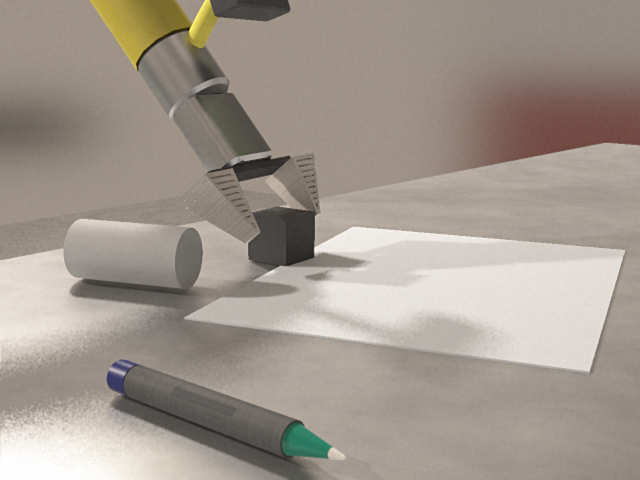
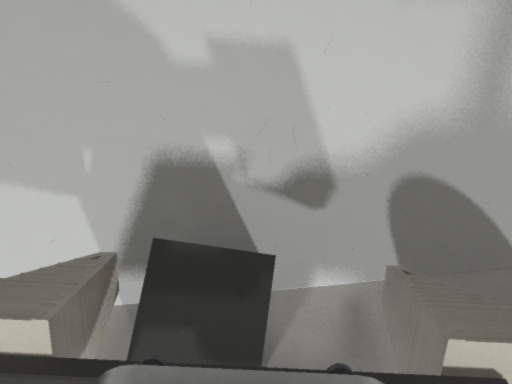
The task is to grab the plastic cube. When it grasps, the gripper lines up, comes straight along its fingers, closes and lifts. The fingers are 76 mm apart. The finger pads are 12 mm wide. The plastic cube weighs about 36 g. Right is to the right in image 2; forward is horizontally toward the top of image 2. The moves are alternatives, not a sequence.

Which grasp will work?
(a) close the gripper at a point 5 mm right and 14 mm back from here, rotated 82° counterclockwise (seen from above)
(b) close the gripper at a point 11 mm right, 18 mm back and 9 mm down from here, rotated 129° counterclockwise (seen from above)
(a)

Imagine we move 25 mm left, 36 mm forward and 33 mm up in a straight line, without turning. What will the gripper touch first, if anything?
Nothing

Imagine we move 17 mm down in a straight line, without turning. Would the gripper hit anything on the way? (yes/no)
no

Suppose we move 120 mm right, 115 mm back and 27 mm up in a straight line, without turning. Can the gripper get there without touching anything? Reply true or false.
false

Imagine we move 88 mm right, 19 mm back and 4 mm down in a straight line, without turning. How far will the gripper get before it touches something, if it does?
About 9 mm

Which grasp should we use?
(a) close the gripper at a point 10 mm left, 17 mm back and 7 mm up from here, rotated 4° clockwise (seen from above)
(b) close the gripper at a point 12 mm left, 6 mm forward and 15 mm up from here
(a)

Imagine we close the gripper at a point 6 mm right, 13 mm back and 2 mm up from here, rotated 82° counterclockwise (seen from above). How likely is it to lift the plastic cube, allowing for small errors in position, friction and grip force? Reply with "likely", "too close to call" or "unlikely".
likely

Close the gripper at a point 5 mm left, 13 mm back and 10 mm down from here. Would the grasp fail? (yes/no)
no

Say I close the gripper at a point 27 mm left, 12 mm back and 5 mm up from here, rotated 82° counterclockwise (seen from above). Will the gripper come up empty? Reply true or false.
false

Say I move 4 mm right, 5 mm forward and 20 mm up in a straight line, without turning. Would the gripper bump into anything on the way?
No

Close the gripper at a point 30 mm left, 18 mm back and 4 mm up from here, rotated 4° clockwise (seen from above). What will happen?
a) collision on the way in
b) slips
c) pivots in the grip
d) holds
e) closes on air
d
